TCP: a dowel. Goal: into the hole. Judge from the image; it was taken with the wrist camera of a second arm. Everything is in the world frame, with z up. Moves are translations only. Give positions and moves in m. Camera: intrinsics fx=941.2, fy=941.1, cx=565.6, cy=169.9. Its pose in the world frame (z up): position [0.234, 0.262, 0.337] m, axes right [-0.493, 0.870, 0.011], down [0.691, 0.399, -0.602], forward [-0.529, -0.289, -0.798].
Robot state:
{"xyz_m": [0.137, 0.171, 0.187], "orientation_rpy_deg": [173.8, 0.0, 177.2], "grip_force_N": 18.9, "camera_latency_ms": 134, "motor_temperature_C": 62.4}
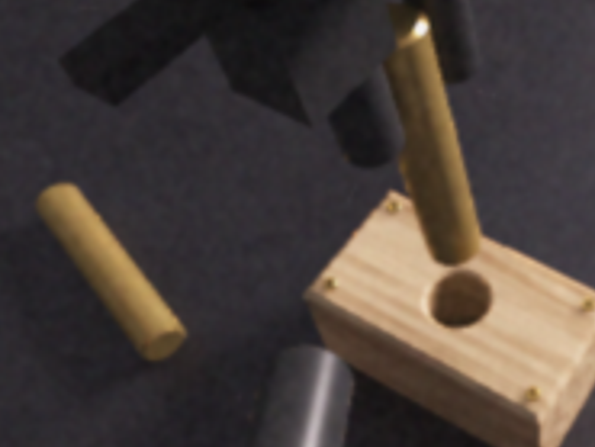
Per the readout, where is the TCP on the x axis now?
0.137 m
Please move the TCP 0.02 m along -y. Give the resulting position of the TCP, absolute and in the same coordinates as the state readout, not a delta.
[0.137, 0.151, 0.187]
